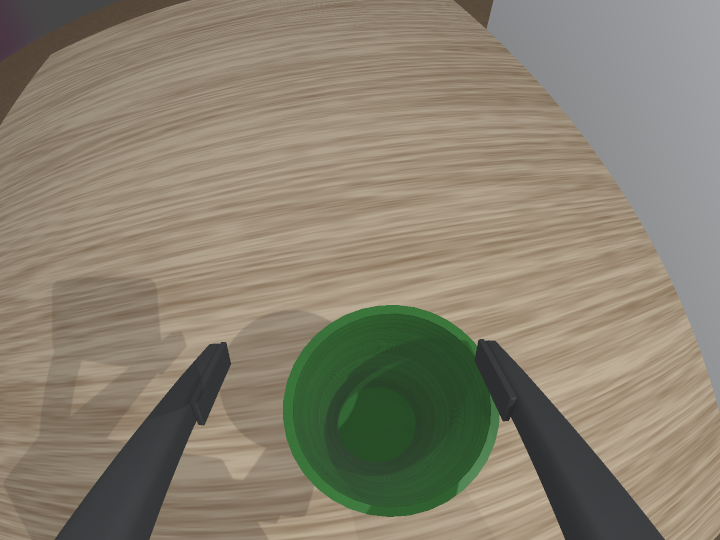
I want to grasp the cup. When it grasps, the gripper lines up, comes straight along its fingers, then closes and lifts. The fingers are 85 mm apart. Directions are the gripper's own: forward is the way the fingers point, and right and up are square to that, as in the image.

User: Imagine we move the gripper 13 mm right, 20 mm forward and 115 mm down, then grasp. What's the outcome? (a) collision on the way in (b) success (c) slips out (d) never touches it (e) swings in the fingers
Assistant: d

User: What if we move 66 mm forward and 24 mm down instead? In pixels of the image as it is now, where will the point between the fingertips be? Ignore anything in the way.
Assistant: (352, 318)

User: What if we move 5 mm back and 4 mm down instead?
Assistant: (352, 373)

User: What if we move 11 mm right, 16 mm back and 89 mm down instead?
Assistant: (378, 524)

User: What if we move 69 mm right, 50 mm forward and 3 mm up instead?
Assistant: (496, 283)

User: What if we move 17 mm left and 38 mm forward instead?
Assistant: (311, 302)

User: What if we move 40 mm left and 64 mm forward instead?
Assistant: (272, 278)

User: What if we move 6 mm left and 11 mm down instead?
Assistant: (334, 379)

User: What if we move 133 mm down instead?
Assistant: (355, 535)
